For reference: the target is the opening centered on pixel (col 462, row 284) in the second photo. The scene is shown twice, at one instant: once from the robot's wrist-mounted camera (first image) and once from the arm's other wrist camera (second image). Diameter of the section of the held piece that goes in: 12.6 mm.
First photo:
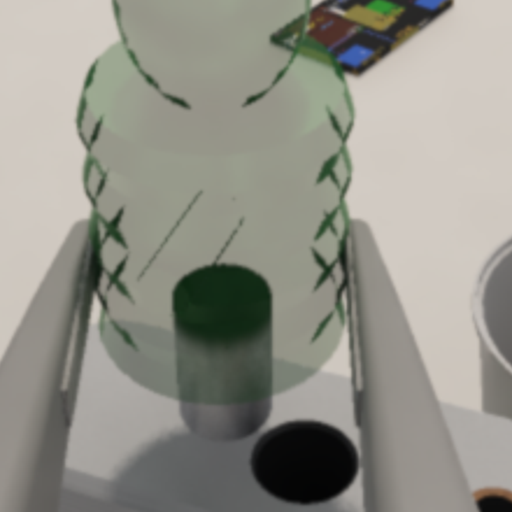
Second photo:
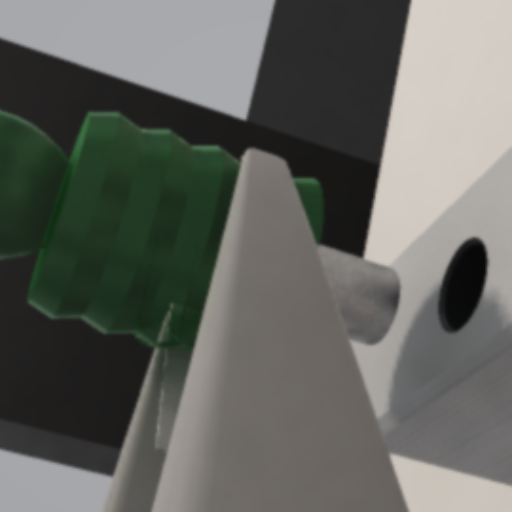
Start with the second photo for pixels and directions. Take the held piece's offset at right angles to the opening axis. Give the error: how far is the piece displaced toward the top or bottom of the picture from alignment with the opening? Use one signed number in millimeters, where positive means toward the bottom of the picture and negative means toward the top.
+6.9 mm
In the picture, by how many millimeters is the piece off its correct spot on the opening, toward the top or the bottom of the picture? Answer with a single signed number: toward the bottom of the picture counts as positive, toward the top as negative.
+6.9 mm
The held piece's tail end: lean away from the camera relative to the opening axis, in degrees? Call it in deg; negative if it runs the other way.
0
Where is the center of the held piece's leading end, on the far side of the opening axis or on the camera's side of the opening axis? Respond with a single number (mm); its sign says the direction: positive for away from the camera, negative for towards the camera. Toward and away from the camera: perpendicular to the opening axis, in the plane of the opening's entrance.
8.6
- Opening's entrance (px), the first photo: (304, 460)
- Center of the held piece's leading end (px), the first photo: (225, 407)
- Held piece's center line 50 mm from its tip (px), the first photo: (215, 97)
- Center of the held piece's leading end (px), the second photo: (382, 307)
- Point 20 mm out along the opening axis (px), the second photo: (340, 246)
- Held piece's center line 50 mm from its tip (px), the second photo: (73, 211)
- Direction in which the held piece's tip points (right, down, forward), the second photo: [0.92, 0.31, 0.23]
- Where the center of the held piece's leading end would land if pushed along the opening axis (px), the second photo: (427, 320)
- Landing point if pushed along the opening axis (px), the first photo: (227, 446)
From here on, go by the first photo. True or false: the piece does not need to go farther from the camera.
True
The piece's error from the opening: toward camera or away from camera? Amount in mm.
Away from camera, 2.9 mm.
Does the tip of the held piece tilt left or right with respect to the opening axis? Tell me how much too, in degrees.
Left, 1°
